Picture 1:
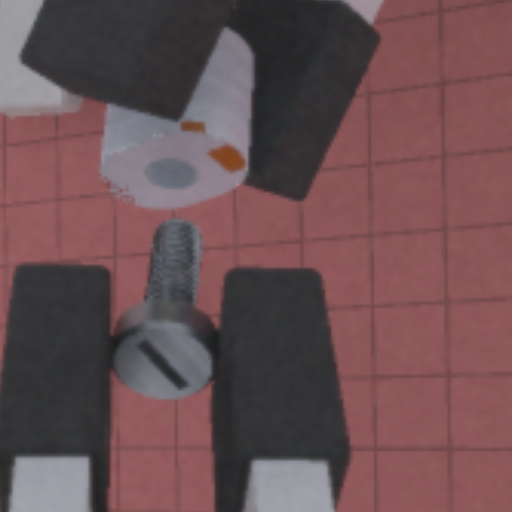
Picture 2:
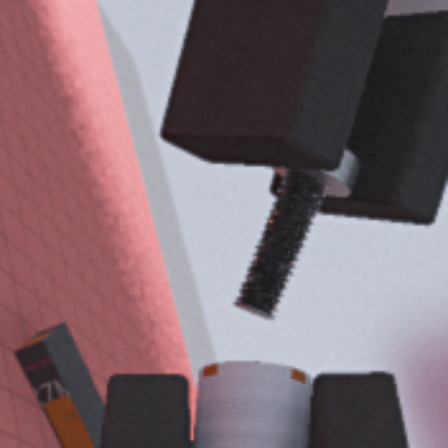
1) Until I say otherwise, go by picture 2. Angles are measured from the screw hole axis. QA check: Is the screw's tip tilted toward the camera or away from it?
The tip is tilted 15° away from the camera.
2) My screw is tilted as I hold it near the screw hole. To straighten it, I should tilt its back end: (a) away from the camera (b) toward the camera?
a
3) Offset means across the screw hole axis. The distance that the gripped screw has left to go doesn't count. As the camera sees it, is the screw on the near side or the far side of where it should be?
the near side
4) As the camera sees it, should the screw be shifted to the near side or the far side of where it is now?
the far side
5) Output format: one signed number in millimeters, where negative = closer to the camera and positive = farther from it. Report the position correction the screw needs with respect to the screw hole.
1.2
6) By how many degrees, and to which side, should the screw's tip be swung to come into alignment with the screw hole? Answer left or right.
18 degrees, right
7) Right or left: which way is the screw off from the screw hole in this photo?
It's off to the left.
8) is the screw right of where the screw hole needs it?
no
